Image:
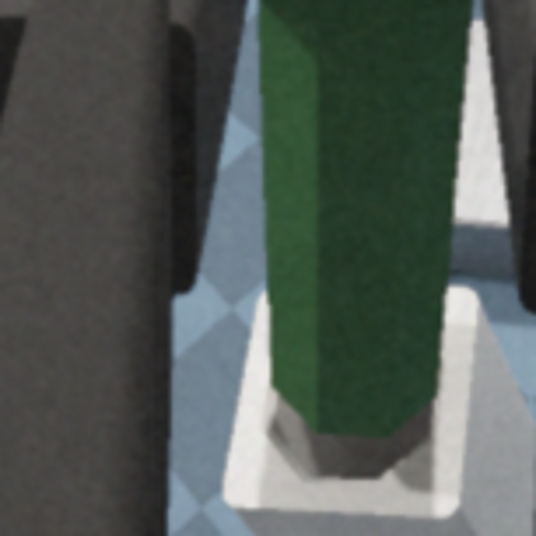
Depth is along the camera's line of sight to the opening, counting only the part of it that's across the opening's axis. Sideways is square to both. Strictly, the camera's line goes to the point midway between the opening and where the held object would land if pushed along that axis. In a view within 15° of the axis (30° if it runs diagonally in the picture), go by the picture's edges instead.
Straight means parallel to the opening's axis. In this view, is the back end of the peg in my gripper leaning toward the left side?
No
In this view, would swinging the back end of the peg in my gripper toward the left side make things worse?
No
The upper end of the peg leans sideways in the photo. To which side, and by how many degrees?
Right, 17°
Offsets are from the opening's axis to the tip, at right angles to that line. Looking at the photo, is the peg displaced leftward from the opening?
No
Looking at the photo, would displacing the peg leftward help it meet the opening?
Yes
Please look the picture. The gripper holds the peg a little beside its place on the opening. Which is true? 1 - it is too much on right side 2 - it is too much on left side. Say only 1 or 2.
1
